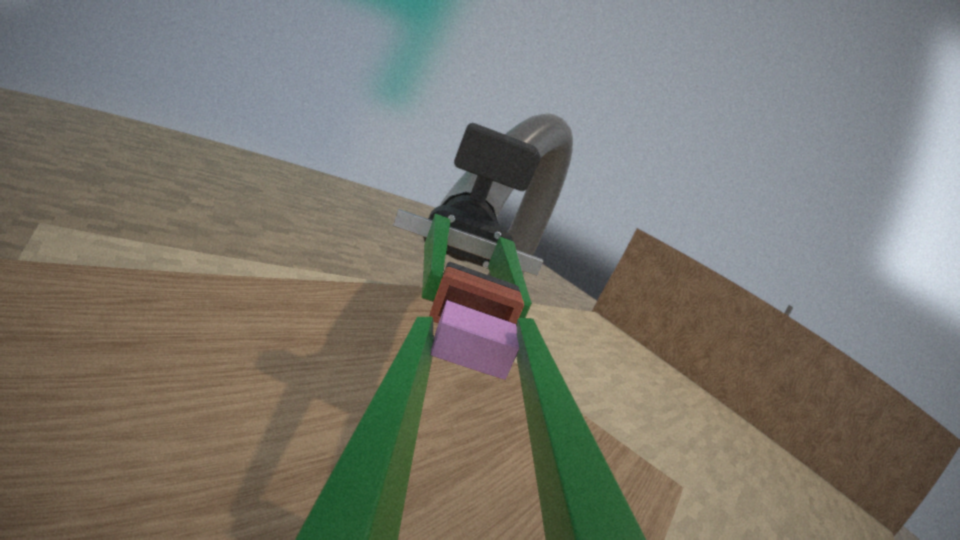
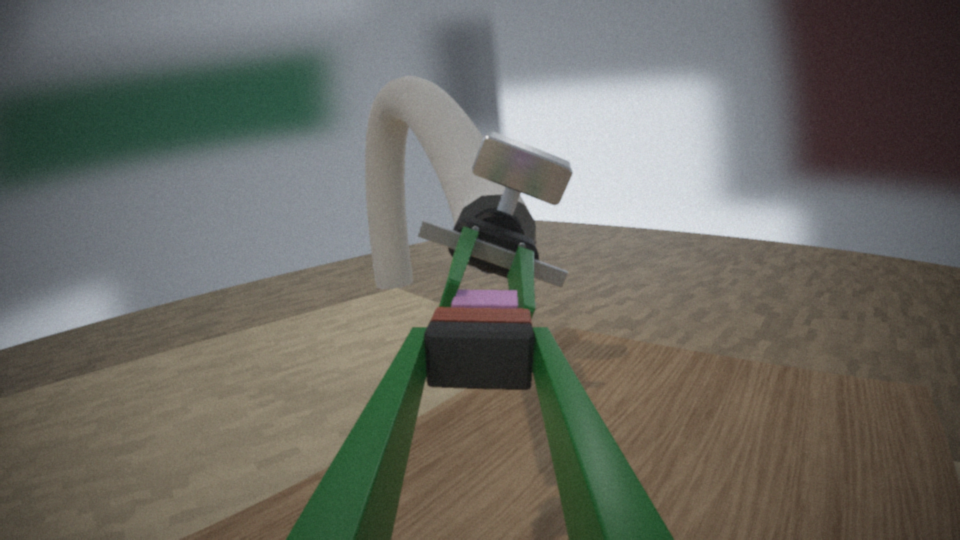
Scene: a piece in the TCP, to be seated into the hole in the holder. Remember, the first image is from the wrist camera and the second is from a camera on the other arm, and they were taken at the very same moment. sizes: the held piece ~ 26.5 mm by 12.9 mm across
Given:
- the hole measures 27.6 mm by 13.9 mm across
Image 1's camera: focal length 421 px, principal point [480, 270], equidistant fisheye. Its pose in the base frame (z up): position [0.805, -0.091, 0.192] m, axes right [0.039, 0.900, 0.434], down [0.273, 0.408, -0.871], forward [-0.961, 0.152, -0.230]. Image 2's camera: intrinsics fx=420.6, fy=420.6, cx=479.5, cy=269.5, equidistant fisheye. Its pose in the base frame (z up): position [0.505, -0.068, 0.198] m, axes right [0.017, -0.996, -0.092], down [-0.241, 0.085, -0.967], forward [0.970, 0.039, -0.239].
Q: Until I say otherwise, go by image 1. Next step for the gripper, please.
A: It's lined up and straight, so slide it straight in.
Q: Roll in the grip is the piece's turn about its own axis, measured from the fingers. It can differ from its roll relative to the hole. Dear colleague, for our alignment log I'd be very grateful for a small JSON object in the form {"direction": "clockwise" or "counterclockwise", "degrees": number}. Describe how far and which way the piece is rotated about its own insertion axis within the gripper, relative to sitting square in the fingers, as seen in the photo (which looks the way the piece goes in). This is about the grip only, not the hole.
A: {"direction": "clockwise", "degrees": 19}
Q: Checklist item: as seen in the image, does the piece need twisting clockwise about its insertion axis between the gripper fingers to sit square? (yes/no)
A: No
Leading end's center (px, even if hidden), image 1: [475, 327]
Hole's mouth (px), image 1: [475, 311]
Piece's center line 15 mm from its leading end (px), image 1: [474, 345]
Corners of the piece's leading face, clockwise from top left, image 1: [447, 301], [514, 324], [502, 352], [437, 330]
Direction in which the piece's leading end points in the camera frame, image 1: [0.00, -0.26, 0.97]
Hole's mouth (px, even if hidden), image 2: [482, 334]
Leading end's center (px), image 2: [484, 319]
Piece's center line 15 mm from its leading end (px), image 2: [486, 307]
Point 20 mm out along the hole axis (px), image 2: [485, 315]
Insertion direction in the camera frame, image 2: [-0.06, 0.24, -0.97]
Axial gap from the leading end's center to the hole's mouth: 15.8 mm
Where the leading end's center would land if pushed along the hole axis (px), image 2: [482, 334]
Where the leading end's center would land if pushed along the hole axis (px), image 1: [475, 312]
